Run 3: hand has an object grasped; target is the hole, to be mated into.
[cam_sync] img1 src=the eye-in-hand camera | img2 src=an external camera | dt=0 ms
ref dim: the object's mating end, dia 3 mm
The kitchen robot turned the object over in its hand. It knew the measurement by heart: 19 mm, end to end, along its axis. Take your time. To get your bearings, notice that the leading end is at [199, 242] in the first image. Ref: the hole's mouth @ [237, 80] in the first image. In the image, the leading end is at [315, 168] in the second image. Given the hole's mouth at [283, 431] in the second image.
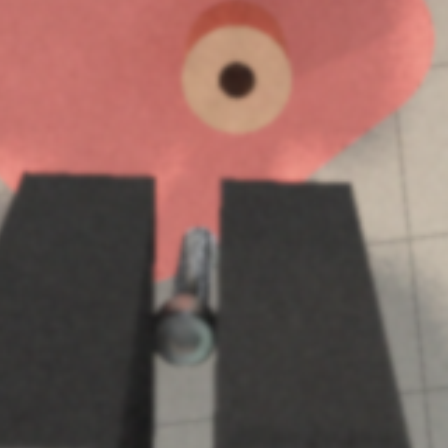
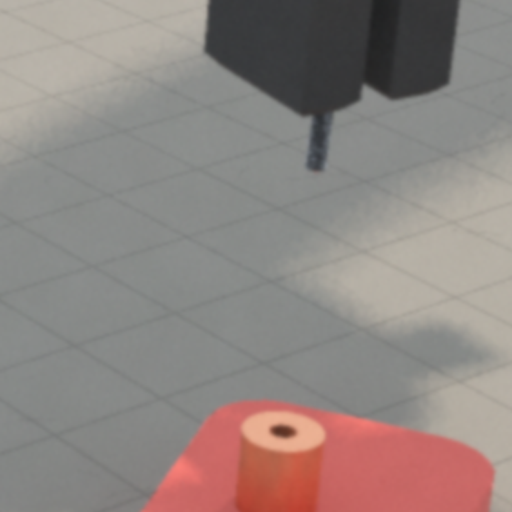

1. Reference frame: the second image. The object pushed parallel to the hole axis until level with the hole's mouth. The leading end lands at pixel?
[289, 417]
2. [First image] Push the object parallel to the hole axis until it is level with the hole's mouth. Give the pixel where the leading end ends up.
[206, 108]
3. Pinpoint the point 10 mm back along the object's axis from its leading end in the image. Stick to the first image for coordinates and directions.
[191, 288]
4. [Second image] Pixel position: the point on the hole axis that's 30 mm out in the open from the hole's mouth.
[302, 245]
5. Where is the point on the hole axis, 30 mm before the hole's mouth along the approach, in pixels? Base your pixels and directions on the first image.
[238, 169]
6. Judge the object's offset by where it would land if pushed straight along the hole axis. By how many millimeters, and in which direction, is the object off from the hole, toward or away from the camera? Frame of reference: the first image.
3.2 mm away from the camera
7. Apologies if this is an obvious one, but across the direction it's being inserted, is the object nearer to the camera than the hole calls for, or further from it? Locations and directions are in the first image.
further
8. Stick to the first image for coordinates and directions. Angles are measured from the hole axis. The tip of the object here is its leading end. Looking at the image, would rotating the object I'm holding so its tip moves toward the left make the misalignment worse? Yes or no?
No
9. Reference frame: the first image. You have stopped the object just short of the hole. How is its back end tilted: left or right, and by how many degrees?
Left, 2°
